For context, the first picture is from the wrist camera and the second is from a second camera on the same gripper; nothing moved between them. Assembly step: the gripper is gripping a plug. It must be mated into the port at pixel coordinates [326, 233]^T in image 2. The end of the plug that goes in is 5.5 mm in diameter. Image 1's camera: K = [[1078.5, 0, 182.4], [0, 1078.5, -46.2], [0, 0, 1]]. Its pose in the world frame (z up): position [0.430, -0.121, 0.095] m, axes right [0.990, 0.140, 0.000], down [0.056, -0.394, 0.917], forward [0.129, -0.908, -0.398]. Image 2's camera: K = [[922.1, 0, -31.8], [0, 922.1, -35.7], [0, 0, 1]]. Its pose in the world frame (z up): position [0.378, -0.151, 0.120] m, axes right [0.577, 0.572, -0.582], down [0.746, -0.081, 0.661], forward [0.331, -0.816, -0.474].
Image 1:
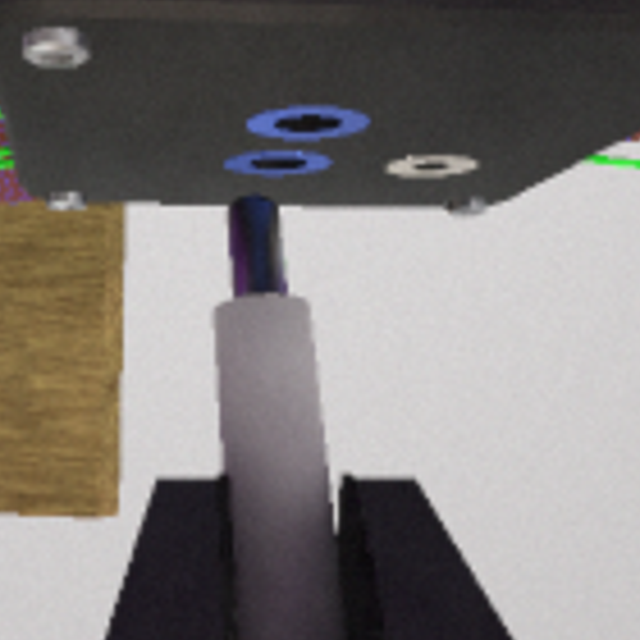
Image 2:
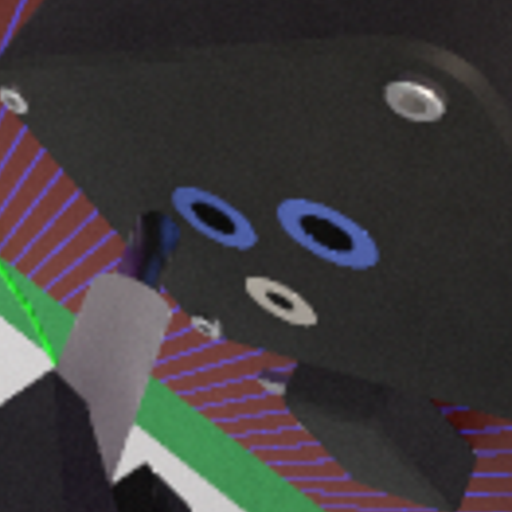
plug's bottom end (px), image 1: x=252, y=202
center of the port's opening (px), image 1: x=307, y=123
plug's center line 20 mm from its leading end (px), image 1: x=269, y=405
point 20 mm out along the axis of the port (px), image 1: x=319, y=369
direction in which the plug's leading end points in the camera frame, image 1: [-0.05, -0.82, 0.57]
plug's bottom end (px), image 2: x=160, y=221
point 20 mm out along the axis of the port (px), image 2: x=243, y=399
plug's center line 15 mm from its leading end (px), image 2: x=119, y=329
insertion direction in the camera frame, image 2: [0.58, -0.66, 0.47]
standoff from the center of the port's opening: 2.9 mm
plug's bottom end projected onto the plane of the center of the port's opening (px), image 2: x=172, y=203
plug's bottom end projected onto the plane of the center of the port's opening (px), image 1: x=251, y=174

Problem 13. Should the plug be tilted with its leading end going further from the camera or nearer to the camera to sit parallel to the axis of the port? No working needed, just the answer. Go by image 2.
nearer

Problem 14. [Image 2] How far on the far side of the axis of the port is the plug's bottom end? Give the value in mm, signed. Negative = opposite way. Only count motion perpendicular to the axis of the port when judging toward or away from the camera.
14.2

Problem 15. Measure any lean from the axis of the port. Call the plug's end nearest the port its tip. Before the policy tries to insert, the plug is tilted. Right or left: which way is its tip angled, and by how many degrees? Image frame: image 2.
Left, 9.1 degrees

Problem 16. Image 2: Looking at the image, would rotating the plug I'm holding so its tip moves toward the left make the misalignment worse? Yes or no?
Yes

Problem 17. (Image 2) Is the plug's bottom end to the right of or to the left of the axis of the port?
left

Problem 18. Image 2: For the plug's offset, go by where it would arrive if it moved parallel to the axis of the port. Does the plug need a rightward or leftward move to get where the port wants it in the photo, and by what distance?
Rightward, 16.0 mm
